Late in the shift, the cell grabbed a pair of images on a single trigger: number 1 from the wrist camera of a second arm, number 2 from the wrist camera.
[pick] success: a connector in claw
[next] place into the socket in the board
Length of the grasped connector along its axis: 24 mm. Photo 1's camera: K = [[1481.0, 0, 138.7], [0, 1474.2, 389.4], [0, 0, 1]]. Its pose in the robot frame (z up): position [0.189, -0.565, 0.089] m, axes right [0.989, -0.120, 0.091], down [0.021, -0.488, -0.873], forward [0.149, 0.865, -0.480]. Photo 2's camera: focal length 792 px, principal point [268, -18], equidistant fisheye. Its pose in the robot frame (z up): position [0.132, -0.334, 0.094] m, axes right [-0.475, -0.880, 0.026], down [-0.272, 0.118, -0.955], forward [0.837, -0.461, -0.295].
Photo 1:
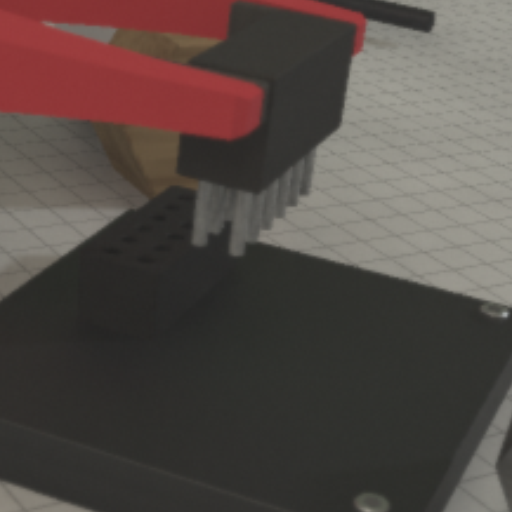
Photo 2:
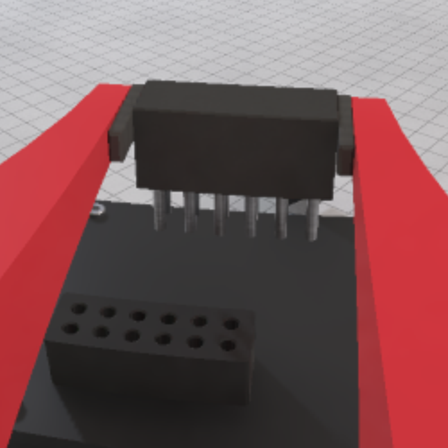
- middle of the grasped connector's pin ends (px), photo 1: [253, 217]
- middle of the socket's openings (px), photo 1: [166, 226]
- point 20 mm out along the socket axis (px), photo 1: [180, 95]
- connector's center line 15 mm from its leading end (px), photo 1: [268, 109]
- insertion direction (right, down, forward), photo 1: [-0.09, 0.87, 0.48]
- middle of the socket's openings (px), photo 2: [150, 326]
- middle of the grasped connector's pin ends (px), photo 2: [236, 224]
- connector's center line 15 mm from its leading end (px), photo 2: [237, 149]
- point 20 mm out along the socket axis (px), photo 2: [143, 227]
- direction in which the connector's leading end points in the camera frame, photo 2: [-0.03, 0.96, 0.30]
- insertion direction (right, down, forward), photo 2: [-0.03, 0.96, 0.30]
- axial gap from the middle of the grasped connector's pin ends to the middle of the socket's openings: 9.8 mm
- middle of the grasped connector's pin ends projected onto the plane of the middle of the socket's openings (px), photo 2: [236, 269]
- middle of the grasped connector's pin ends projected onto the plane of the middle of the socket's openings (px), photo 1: [244, 283]
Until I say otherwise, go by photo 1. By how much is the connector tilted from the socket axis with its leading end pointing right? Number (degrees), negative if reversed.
0.0
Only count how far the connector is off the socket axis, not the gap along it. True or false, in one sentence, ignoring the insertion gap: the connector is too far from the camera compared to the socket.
False, it is not too far from the camera.
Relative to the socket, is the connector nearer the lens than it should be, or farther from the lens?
Nearer
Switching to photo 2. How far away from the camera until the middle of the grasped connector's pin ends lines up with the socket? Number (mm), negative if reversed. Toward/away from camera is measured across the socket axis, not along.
-15.0
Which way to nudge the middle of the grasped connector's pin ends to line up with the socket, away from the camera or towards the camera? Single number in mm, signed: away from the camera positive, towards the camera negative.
-15.0
